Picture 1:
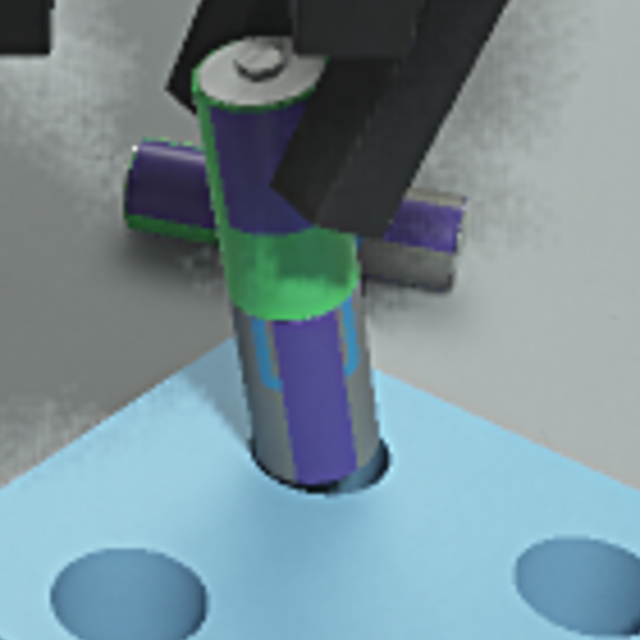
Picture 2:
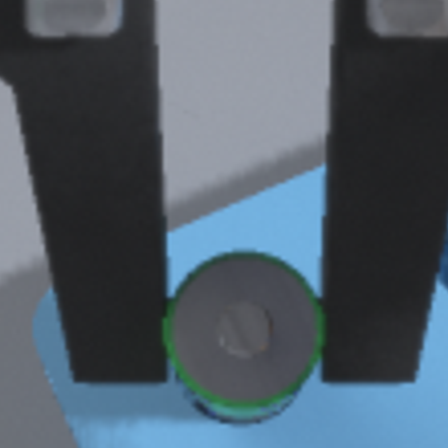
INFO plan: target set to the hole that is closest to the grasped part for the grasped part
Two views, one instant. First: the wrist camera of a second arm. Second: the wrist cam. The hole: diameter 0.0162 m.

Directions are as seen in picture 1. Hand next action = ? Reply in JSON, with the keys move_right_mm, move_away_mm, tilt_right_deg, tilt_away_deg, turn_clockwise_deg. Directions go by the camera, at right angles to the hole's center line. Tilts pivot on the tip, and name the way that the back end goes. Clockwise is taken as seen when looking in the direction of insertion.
{"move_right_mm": 0.4, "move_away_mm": 0.6, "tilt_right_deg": 11, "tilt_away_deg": 8, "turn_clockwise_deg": 0}
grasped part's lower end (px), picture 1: [317, 441]
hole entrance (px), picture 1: [320, 451]
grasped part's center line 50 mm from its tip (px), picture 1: [261, 69]
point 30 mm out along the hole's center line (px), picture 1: [346, 221]
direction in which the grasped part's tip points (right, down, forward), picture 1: [0.15, 0.85, 0.50]
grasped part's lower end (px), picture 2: [242, 361]
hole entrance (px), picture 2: [240, 360]
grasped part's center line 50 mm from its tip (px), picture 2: [244, 329]
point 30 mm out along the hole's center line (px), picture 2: [239, 273]
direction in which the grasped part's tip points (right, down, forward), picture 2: [0.00, 0.06, 1.00]
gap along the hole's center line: 1.7 mm
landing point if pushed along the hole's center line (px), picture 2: [242, 366]
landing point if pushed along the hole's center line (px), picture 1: [315, 454]
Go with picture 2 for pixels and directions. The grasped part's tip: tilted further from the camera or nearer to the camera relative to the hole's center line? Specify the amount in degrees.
further, 14 degrees
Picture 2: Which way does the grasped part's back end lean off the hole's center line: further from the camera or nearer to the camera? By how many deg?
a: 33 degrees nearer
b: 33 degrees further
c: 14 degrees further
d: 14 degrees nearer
d
